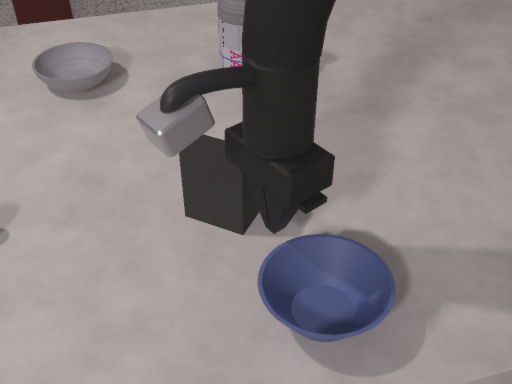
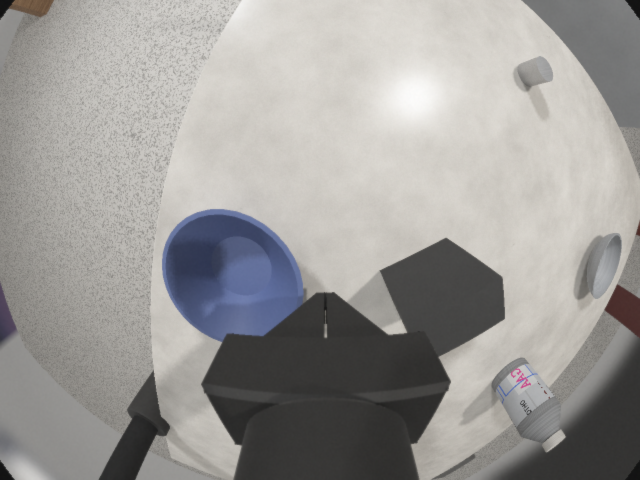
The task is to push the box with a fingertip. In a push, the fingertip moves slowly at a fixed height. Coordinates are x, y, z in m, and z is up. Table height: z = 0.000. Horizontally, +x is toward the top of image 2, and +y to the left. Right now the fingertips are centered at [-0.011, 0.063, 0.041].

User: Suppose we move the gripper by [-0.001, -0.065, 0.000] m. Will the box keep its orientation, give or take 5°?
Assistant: Yes.

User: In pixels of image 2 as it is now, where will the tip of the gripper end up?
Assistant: [423, 298]

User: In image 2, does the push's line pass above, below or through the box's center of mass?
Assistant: Through it
